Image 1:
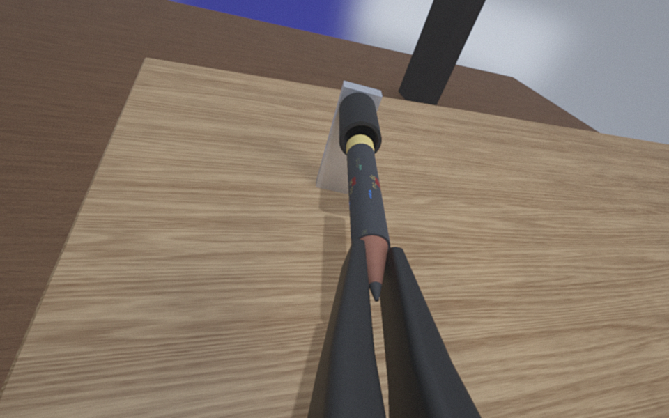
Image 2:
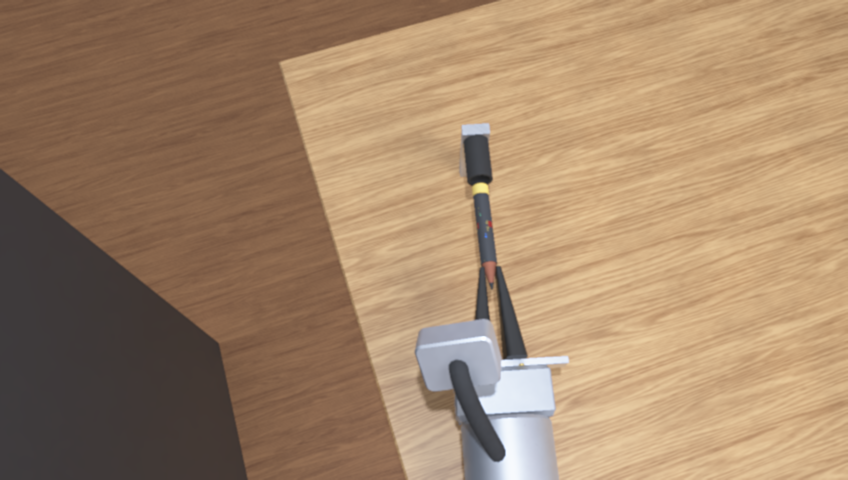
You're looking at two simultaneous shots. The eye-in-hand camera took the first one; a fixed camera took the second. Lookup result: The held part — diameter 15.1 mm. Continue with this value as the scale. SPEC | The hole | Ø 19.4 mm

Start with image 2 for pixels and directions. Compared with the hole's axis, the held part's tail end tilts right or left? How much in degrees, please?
0 deg
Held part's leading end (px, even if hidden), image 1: (359, 146)
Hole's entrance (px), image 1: (360, 141)
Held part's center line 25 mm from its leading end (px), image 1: (362, 170)
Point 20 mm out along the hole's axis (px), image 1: (362, 159)
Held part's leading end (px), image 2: (479, 186)
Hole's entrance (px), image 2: (480, 180)
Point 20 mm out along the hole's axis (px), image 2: (482, 199)
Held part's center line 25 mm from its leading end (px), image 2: (482, 210)
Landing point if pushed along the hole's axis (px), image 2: (479, 180)
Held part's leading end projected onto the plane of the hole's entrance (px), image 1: (359, 140)
